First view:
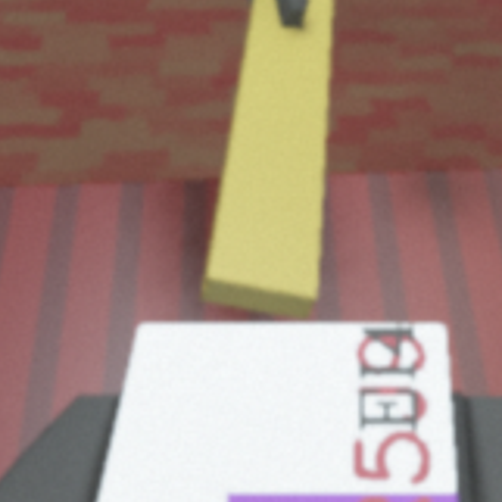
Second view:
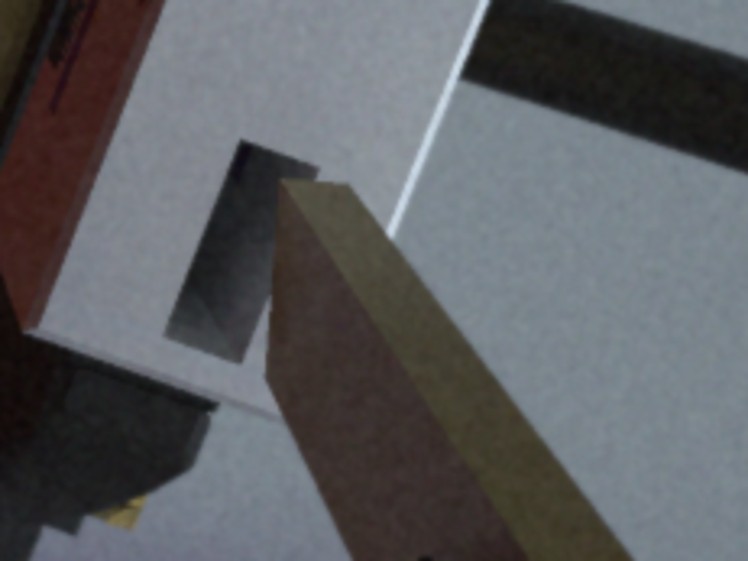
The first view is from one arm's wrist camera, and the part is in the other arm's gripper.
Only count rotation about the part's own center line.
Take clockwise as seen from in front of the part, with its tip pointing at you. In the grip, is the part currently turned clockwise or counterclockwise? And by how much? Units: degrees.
3° counterclockwise
